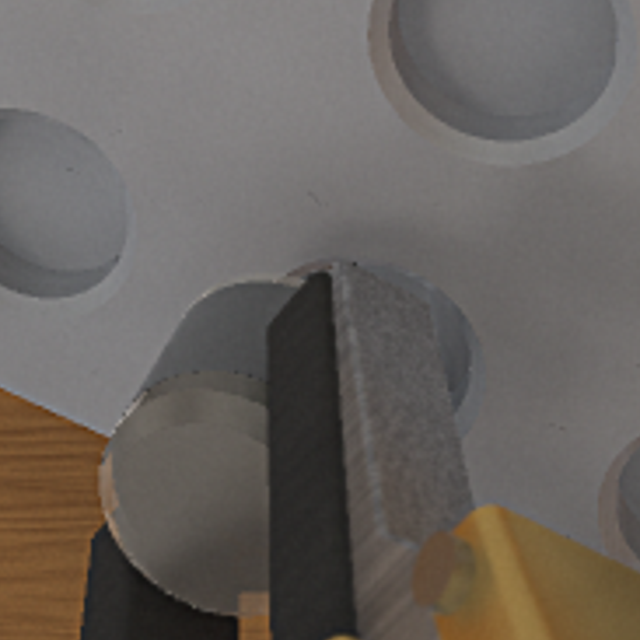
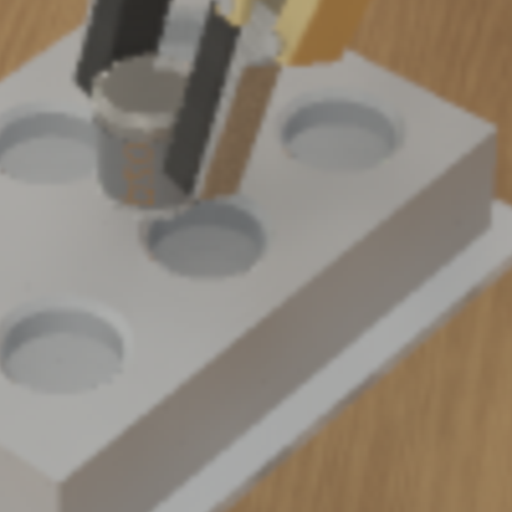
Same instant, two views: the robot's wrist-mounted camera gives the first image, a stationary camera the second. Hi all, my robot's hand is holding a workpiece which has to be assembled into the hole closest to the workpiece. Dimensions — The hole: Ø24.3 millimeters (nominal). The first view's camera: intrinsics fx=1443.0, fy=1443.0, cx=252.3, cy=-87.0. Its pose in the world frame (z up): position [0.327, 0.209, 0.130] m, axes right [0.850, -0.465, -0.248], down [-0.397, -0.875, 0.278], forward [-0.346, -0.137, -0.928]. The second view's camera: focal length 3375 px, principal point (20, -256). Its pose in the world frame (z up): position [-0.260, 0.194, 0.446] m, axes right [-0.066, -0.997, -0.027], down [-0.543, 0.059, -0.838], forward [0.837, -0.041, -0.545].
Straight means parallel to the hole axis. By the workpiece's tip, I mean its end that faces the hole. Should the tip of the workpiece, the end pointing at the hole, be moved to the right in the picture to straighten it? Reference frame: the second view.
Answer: No
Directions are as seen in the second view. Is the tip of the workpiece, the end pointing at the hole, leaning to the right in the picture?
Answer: Yes
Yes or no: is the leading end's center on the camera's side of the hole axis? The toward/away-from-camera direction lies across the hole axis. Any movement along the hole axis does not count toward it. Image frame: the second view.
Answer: yes
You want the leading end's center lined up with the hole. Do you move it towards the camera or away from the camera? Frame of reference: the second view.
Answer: away
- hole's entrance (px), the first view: (364, 365)
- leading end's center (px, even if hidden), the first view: (282, 364)
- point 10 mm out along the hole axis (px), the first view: (347, 417)
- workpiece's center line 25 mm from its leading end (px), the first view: (217, 510)
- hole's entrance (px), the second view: (206, 232)
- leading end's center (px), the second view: (156, 187)
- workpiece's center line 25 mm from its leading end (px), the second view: (149, 89)
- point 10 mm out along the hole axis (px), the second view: (206, 194)
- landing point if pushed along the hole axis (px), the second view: (156, 240)
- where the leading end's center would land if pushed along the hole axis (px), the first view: (311, 294)
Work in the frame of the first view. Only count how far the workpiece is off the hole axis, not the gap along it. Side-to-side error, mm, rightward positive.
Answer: -8.4 mm
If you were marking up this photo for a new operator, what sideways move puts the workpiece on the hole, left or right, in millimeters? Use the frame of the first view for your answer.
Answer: Right, 8.4 mm
